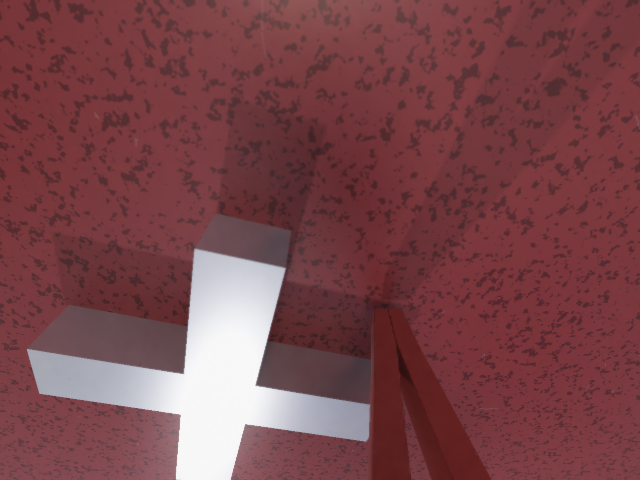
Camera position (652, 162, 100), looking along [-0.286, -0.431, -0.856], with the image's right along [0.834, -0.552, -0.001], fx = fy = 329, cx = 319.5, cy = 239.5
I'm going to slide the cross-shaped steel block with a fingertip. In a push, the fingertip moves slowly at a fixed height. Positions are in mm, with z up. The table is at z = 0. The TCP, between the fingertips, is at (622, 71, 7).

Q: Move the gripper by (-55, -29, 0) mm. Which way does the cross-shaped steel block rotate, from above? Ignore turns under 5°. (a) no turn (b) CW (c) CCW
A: b
